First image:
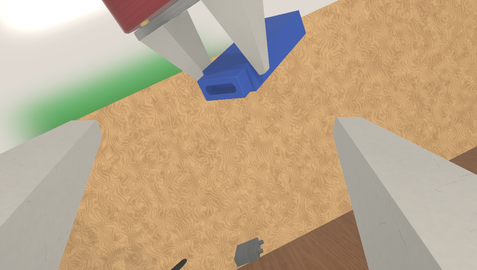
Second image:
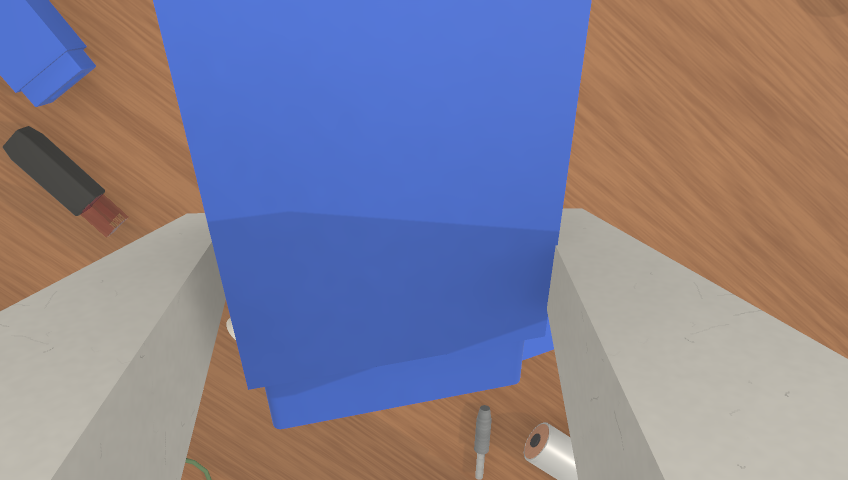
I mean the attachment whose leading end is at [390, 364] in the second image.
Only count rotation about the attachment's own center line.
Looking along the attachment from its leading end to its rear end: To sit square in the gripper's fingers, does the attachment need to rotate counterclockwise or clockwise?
Counterclockwise
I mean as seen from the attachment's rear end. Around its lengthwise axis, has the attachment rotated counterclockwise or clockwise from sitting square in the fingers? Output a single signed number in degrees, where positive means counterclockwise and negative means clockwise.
12.4
